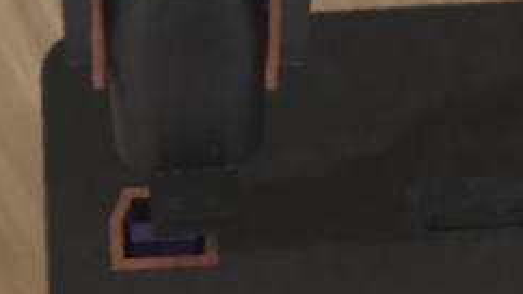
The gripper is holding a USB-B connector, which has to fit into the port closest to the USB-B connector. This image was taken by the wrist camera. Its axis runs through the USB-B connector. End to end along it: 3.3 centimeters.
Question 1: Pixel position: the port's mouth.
(162, 226)
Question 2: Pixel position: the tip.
(192, 207)
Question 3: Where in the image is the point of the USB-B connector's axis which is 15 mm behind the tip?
(188, 106)
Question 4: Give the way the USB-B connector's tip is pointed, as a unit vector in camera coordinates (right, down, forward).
[0.06, 0.48, 0.88]
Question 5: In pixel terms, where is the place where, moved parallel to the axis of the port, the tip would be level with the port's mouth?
(192, 227)
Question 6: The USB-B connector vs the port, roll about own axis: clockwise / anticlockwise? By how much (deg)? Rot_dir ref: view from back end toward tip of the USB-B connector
0.8 degrees clockwise
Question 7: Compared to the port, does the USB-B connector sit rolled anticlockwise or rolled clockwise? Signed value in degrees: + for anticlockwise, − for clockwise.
-0.8
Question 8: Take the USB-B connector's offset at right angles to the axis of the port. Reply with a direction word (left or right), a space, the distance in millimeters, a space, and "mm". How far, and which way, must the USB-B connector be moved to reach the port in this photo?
left 3.0 mm
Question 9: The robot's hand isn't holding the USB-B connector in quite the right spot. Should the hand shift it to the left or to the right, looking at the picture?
It should shift it to the left.
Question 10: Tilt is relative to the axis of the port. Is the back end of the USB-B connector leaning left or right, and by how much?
Left, 2.1°
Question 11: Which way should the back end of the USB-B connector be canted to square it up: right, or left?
It should be canted right.
